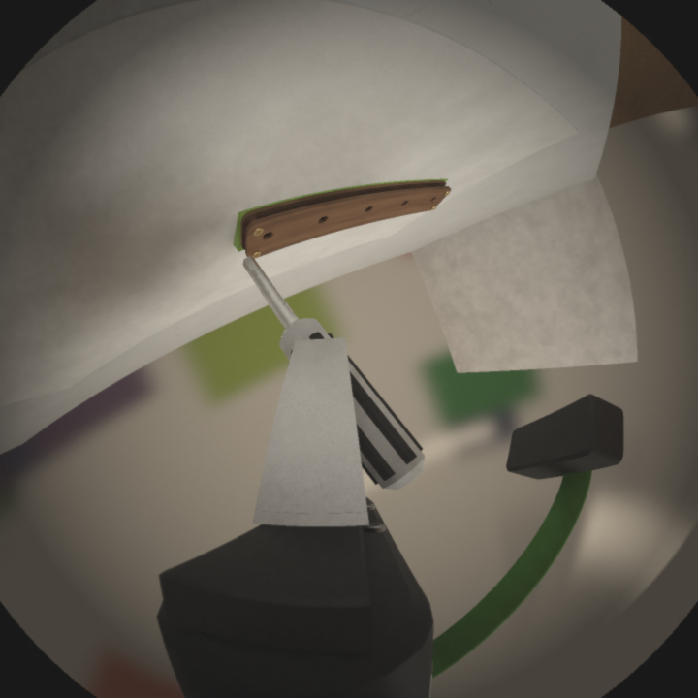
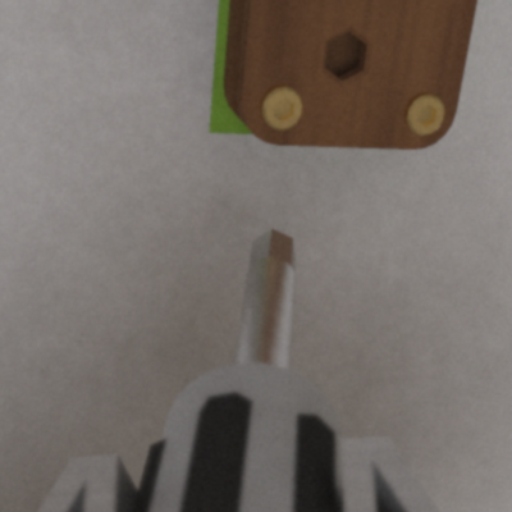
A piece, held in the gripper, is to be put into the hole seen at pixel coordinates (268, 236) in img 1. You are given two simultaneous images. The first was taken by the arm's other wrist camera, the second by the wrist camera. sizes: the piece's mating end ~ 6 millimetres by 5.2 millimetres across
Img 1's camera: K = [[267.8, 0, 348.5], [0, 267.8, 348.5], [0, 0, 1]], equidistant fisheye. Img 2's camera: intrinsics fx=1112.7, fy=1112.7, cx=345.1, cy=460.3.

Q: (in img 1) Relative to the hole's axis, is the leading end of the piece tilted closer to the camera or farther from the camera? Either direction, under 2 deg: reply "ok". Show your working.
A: If it were straight, the piece would be seen about 60° from end-on
It's seen about 41° from end-on
Its back end leans 60 - 41 = 19° closer to the camera, so its leading end points farther from the camera
Answer: farther
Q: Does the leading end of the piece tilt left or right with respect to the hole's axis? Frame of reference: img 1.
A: left
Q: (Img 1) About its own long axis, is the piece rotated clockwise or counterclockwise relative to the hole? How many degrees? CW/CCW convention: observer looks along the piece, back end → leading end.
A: counterclockwise, 12 deg
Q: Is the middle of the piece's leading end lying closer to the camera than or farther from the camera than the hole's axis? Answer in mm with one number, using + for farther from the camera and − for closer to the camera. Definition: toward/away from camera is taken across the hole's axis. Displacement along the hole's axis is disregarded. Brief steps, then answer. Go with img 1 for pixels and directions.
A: Img 1: leading end at (248, 260), hole at (268, 236)
Img 2: leading end at (274, 249), hole at (347, 57)
Let g be the gap along the axis, d the offset away from img 1's camera, and s the offset to the right in img 1
s ≈ -14.5 mm
In img 1 it looks 5.1 mm out along the axis: 0.84 g + 0.54 d + 0.03 s = 5.1
In img 2 it looks 24.4 mm across the axis (down is positive): -0.73 d - 0.68 s = 24.4
Solving: g = 19.4 mm, d = -19.9 mm
Answer: -19.9
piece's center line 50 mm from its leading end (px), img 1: (302, 339)
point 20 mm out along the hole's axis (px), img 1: (283, 263)
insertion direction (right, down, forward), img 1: [-0.51, -0.86, 0.05]
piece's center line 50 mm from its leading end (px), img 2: (252, 453)
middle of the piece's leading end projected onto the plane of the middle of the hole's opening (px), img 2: (234, 197)
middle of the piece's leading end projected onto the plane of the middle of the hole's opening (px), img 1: (233, 231)
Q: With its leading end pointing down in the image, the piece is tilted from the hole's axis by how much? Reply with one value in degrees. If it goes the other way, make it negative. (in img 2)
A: 3
